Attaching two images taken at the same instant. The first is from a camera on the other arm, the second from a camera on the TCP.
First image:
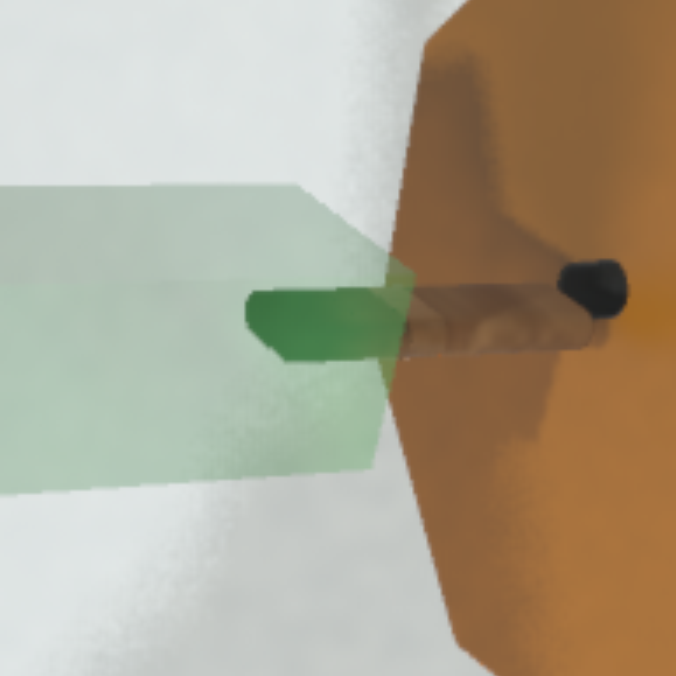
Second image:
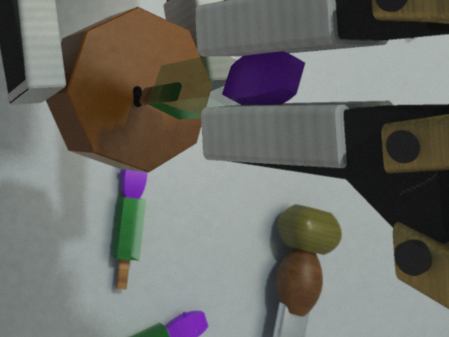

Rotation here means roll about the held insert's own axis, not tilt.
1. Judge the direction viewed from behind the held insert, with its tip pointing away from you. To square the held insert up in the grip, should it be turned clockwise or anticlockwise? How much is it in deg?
anticlockwise, 27 degrees
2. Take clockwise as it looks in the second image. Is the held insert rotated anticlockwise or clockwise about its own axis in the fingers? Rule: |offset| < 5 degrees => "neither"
clockwise
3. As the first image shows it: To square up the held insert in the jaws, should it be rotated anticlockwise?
yes
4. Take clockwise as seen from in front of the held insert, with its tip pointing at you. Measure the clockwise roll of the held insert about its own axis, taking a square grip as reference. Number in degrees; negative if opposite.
-27
